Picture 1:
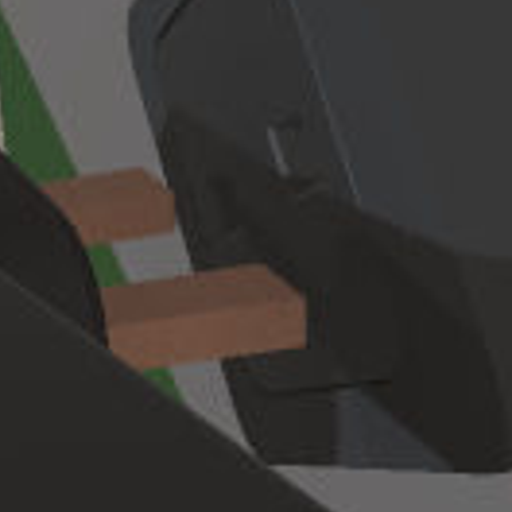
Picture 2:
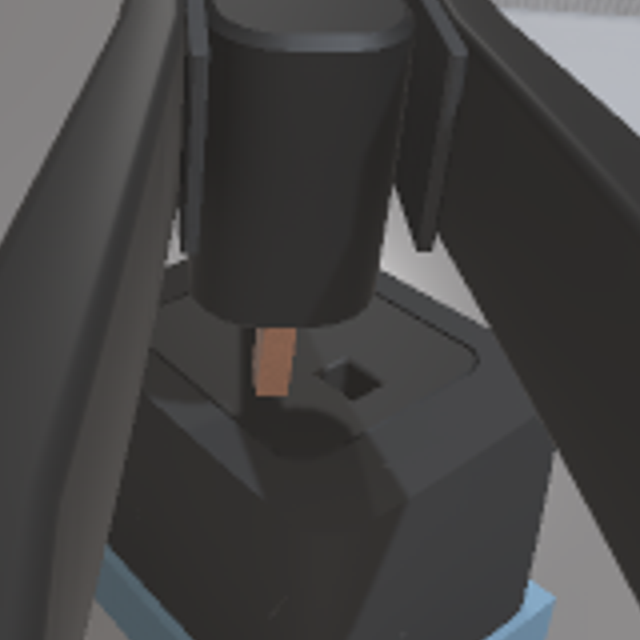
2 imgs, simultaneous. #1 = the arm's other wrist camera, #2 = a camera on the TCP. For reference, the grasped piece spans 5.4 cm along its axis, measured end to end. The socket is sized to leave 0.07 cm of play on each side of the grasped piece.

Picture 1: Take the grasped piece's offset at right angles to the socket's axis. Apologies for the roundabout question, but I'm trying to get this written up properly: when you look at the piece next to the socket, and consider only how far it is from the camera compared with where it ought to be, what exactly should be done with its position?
Move it closer to the camera
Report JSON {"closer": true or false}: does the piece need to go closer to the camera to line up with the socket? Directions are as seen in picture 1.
{"closer": true}
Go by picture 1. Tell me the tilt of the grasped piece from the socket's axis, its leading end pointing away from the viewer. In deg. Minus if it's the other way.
8
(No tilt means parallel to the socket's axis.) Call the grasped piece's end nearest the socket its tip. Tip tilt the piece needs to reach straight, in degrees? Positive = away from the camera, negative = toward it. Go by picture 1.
-8°
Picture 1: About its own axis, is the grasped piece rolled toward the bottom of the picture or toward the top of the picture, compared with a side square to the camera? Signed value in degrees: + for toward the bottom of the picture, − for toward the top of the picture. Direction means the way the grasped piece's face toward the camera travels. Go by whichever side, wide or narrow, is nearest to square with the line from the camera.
27
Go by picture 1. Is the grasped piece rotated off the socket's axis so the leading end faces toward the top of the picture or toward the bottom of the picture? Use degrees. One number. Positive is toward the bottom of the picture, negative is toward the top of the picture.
2
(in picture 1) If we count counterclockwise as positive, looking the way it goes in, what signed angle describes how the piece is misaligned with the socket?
-32°
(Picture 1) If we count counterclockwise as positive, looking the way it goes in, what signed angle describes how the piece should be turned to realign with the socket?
32°
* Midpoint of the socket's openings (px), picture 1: (255, 180)
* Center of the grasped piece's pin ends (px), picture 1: (220, 245)
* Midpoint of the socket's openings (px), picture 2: (298, 343)
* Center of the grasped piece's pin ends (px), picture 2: (262, 328)
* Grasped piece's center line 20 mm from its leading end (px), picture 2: (275, 212)
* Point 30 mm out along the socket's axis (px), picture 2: (296, 154)
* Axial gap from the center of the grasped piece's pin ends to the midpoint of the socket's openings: 3.4 mm
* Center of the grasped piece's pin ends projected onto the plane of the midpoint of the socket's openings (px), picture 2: (263, 348)
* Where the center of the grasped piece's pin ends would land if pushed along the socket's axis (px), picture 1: (264, 237)
